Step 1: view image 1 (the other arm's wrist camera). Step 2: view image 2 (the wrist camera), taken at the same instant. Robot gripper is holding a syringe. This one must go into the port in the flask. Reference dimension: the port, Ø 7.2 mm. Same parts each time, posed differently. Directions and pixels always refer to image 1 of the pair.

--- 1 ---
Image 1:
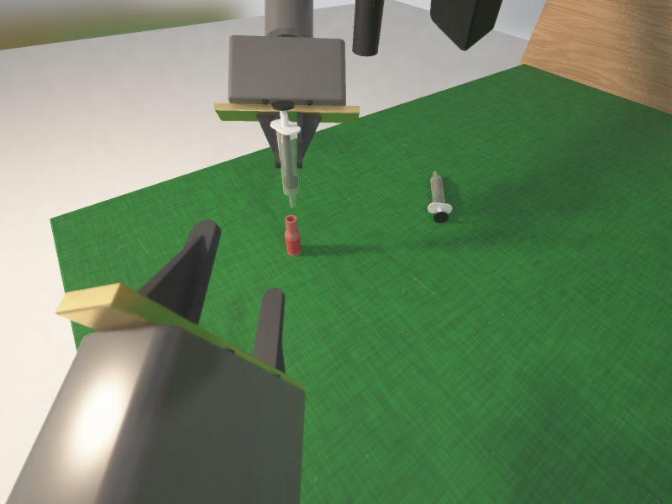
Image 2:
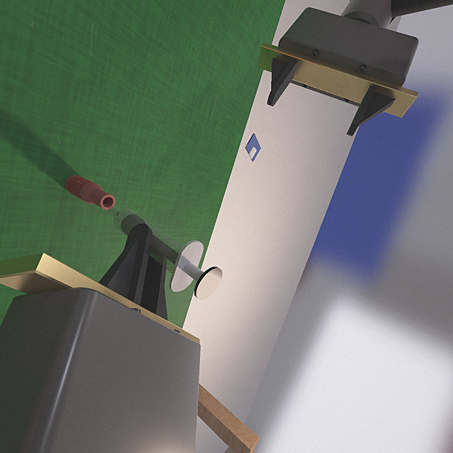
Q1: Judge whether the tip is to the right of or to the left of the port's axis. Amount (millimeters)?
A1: Right, 3.1 mm
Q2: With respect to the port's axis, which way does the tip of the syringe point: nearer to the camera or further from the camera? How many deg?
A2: Nearer, 5.0°
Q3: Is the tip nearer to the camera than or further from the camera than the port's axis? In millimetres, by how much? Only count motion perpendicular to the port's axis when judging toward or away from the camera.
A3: Further, 3.2 mm
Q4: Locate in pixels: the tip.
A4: (293, 206)
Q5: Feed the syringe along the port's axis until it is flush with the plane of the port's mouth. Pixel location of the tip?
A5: (294, 216)
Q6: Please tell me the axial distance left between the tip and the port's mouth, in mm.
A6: 11.7 mm

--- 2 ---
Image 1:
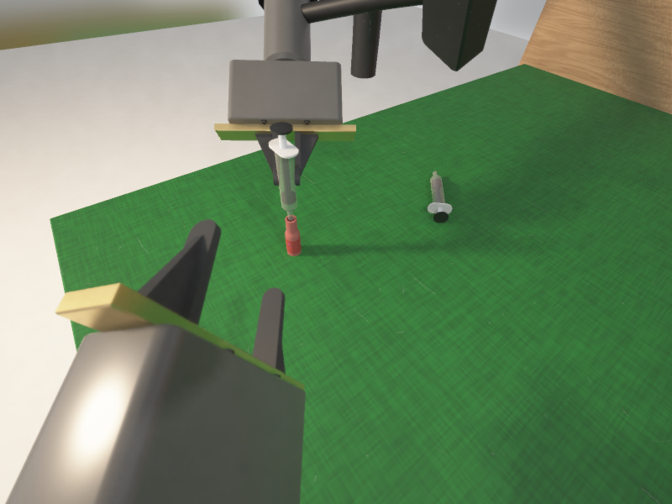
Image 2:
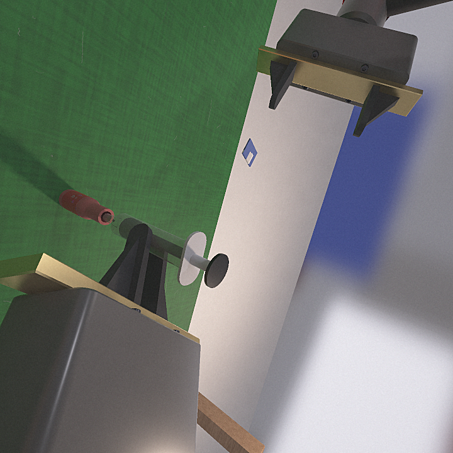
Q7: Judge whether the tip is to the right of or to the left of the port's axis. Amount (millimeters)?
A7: 0.0 mm
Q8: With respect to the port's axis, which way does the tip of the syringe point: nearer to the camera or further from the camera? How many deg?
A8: 0.0°
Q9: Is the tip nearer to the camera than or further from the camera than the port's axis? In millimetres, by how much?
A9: 0.0 mm
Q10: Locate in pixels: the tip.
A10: (290, 218)
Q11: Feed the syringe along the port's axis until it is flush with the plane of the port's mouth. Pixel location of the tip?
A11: (290, 218)
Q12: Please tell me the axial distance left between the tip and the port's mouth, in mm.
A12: 0.1 mm

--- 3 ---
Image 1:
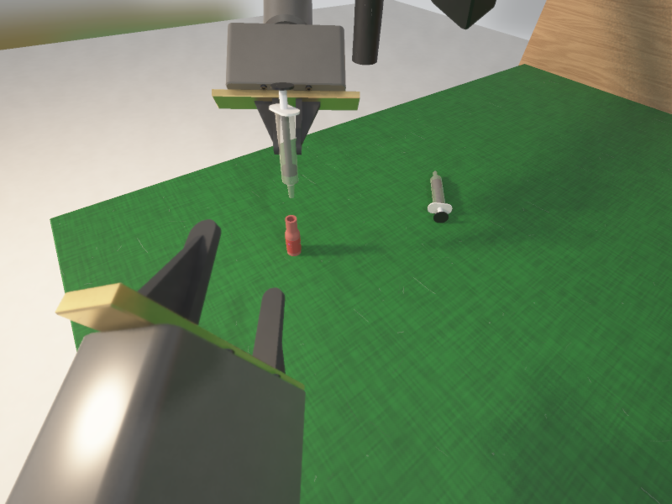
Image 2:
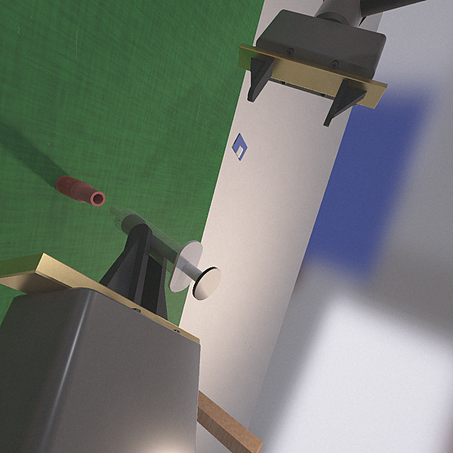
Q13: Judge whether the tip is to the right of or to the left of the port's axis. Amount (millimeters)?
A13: Right, 2.7 mm
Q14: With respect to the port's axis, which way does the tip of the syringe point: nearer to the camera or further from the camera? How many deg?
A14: Nearer, 8.7°
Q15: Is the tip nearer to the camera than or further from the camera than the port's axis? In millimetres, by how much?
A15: Further, 2.9 mm
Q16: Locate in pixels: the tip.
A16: (291, 196)
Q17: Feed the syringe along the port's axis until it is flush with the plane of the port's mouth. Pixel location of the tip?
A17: (293, 216)
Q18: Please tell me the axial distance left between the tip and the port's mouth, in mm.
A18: 22.8 mm

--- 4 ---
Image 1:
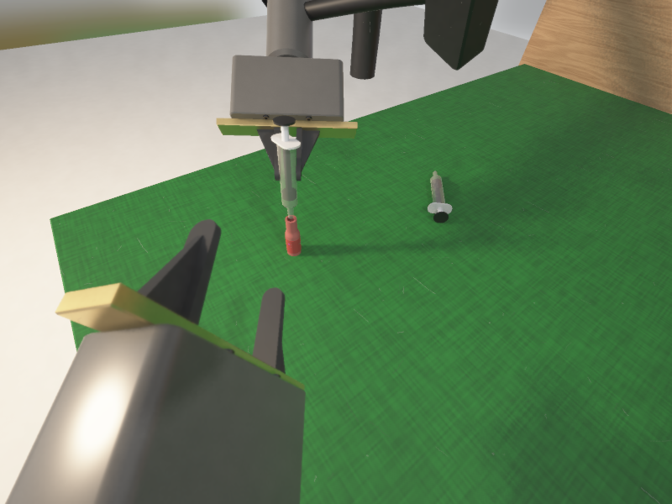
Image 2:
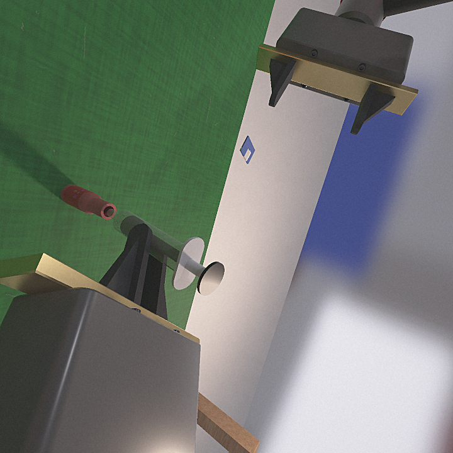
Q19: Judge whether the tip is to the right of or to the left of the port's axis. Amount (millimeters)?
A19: Right, 0.2 mm
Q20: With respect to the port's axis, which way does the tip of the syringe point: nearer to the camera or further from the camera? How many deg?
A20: Nearer, 5.5°
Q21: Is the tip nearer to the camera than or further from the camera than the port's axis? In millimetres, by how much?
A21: Further, 0.1 mm
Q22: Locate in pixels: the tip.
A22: (290, 217)
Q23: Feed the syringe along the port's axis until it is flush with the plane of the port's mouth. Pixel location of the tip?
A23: (291, 218)
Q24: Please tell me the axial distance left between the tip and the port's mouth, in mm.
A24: 1.8 mm

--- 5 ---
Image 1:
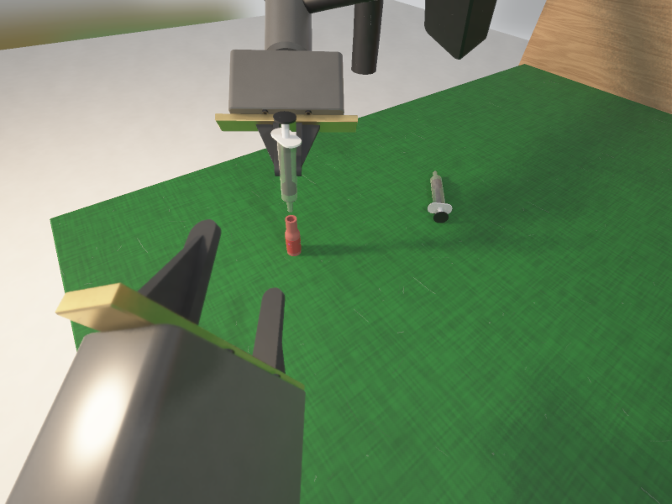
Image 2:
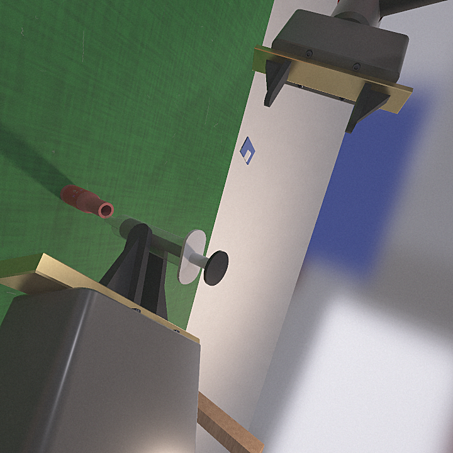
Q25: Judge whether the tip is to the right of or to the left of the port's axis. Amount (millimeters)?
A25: Right, 0.4 mm
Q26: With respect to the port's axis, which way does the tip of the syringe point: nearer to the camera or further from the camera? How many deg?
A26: Further, 0.9°
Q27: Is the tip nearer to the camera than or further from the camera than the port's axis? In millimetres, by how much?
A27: Further, 4.4 mm
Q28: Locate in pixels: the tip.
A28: (290, 210)
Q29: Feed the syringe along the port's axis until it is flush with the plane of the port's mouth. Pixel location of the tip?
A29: (291, 215)
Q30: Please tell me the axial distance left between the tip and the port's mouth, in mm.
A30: 6.3 mm
